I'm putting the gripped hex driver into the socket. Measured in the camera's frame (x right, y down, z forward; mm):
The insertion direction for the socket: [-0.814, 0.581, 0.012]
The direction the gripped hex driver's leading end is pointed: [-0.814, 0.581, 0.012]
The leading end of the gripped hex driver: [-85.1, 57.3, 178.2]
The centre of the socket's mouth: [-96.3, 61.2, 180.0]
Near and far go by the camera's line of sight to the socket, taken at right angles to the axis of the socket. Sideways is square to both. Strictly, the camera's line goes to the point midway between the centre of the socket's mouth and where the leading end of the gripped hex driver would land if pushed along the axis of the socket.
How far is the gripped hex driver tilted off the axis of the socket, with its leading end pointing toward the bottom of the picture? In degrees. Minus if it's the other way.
0
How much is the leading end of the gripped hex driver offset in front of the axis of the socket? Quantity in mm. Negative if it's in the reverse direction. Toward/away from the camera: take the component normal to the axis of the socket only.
1.7
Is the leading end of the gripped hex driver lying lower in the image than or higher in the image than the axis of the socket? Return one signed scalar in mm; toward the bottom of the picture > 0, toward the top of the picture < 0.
3.4
